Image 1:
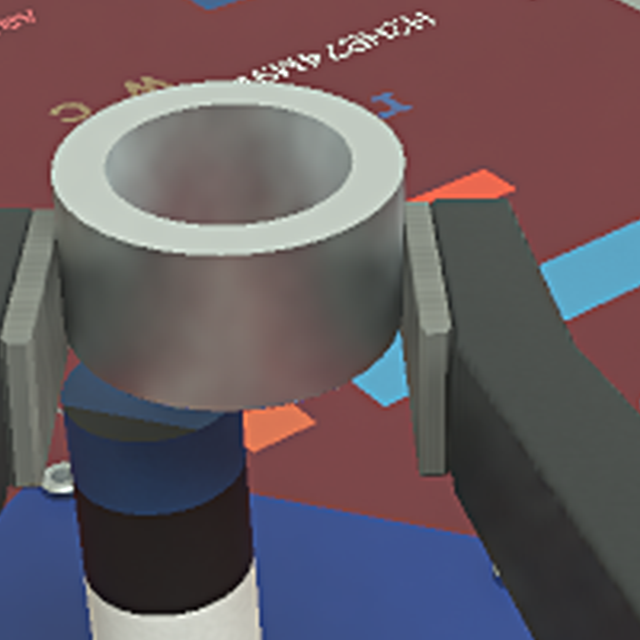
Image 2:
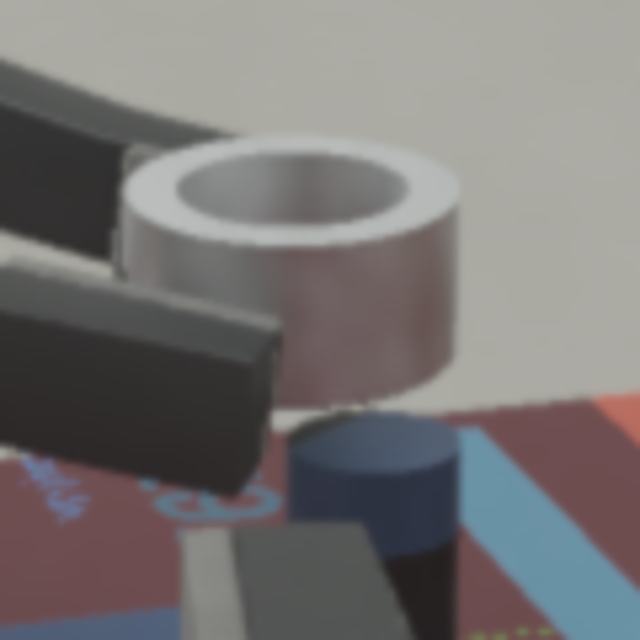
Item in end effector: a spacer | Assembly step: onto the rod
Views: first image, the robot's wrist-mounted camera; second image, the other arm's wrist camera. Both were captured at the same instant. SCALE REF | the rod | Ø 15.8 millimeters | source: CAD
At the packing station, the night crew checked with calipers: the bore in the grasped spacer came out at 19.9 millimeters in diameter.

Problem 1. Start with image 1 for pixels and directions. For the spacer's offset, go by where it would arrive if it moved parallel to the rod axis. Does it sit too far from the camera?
No.
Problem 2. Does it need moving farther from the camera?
Yes.
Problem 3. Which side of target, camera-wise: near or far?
Near.
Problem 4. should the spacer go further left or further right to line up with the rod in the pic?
further left
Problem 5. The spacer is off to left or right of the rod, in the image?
Right
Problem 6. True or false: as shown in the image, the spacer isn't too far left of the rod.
True
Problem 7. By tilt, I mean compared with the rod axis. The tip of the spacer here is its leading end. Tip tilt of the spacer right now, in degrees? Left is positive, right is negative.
+2°
